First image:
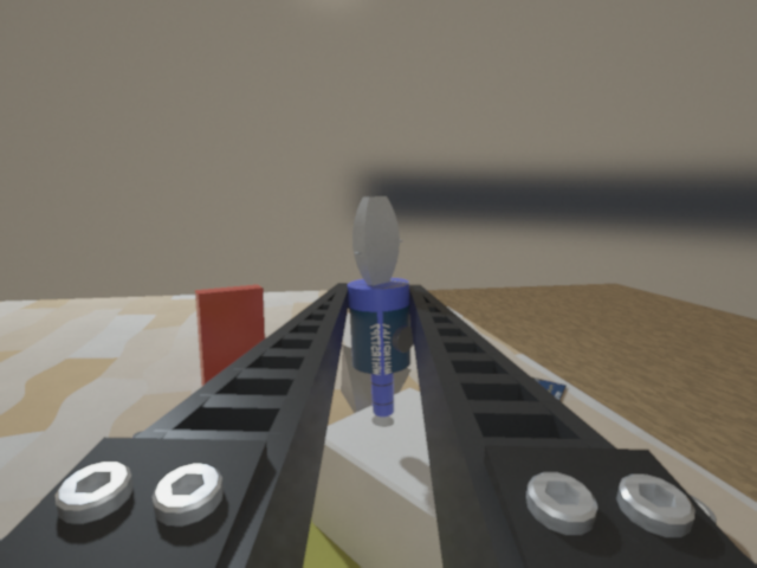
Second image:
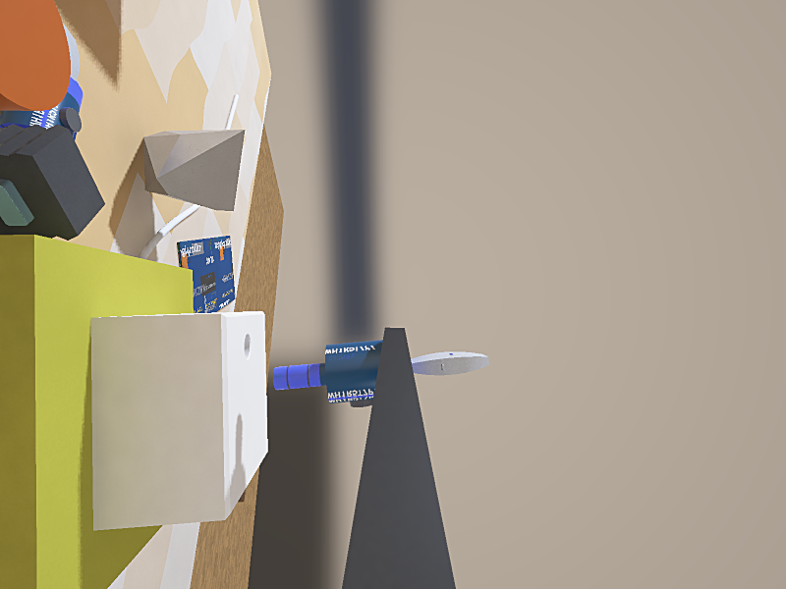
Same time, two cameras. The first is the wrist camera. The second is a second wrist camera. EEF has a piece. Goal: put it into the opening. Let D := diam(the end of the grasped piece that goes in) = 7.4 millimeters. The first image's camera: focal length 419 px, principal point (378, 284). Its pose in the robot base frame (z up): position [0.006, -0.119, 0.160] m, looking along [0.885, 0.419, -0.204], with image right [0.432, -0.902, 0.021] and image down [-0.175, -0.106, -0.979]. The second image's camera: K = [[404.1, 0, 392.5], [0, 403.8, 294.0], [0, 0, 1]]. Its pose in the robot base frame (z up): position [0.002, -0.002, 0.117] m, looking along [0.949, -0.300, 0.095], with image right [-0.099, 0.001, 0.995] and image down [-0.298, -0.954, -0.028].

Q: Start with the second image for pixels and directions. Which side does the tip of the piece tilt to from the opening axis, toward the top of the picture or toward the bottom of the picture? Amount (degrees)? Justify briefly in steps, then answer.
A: Tip at (275, 378)
50 mm back along its center line: (427, 364)
If it were straight, that would be at (427, 371)
The difference has a component of 7.0 px toward the top of the picture
At about 3.03 px/mm, that's 7.0 / 3.03 = 2.3 mm
Its back end leans asin(2.3 / 50) = 3° that way, so its tip points toward the bottom of the picture
Final answer: 3° down

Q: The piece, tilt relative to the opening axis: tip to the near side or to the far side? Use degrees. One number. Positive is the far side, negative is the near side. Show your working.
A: If it were straight, the piece would be seen about 79° from end-on
It's seen about 77° from end-on
Its back end leans 79 - 77 = 2° to the near side, so its tip points to the far side
Final answer: 2

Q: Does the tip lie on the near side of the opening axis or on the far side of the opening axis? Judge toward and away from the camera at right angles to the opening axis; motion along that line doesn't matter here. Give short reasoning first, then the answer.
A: The second image: tip at (275, 378), opening at (247, 346)
The first image: tip at (383, 411), opening at (383, 420)
Let g be the gap along the axis, d the offset away from the second image's camera, and s the offset downward in the second image
s ≈ 11.0 mm
In the second image it looks 8.6 mm out along the axis: 0.97 g + 0.25 d - 0.01 s = 8.6
In the first image it looks -0.1 mm across the axis (right is positive): 0.77 d + 0.64 s = -0.1
Solving: g = 11.4 mm, d = -9.3 mm
Final answer: near side
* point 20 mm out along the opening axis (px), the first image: (384, 369)
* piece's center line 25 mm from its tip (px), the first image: (380, 339)
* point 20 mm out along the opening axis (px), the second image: (305, 344)
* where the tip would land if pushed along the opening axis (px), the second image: (239, 380)
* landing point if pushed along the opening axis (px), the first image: (382, 442)
